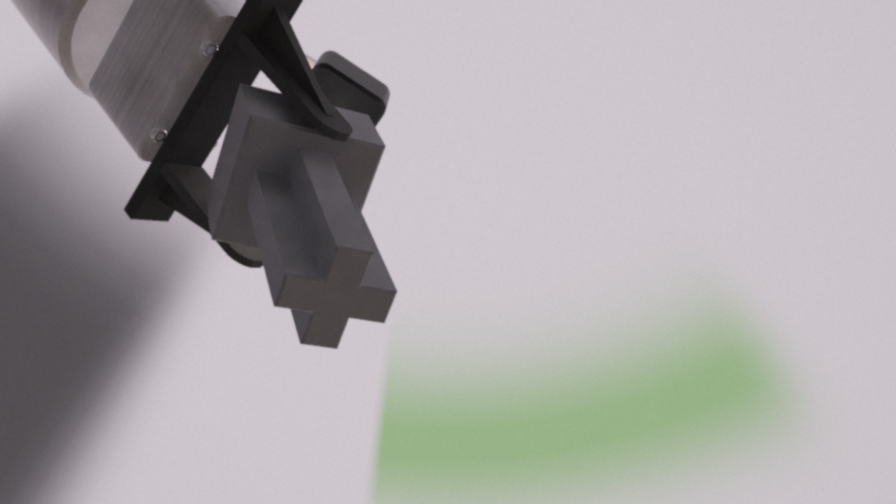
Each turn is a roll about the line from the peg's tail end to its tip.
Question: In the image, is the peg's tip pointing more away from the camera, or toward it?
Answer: toward

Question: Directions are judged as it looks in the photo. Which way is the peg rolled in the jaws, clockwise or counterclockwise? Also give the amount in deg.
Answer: counterclockwise, 13°

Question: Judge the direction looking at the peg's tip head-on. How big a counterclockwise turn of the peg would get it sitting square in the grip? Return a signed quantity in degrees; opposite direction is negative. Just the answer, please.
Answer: -13
